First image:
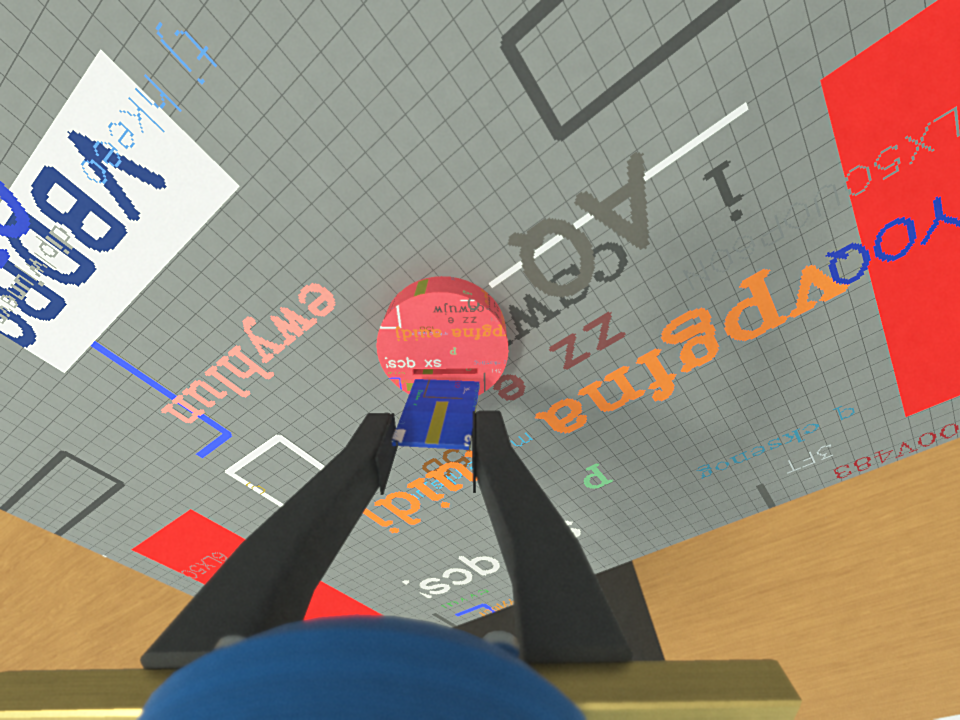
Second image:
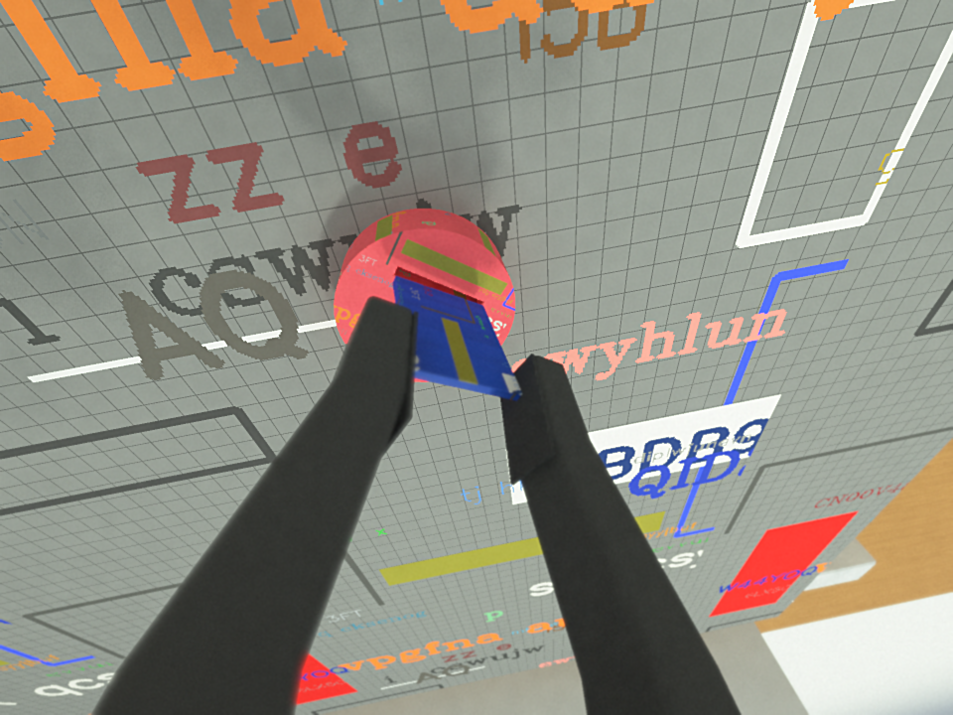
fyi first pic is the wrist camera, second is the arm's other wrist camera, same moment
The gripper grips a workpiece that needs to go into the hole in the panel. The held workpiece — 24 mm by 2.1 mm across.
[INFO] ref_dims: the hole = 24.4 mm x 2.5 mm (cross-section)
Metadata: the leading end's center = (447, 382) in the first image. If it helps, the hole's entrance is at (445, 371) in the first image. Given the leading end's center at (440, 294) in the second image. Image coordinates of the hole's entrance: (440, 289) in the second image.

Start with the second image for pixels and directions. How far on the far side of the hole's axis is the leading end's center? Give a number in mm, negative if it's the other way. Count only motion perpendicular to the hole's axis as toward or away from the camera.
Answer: -1.4
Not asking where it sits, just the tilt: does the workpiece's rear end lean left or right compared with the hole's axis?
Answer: right
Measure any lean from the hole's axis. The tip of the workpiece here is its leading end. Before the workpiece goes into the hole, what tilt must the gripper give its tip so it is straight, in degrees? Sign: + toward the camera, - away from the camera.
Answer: -3°
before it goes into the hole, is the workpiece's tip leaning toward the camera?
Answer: yes
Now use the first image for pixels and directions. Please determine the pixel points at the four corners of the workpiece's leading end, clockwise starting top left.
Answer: (415, 378), (479, 381), (479, 385), (415, 383)
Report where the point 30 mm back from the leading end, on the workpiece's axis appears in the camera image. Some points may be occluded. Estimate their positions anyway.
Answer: (431, 441)
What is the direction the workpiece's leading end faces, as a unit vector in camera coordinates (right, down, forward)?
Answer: [0.10, -0.54, 0.84]
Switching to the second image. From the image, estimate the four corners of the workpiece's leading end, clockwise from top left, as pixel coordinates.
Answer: (395, 275), (483, 305), (479, 311), (392, 282)
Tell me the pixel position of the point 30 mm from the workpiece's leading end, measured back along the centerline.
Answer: (466, 379)
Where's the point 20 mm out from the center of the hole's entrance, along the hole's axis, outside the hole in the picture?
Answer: (447, 334)
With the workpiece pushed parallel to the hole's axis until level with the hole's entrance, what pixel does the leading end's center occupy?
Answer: (438, 284)
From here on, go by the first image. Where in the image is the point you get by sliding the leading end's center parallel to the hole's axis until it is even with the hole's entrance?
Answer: (448, 374)
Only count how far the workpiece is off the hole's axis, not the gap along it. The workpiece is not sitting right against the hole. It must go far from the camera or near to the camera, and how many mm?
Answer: Near to the camera, by 0.9 mm.
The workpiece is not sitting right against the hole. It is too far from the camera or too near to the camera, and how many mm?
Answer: Too far from the camera, by 0.9 mm.
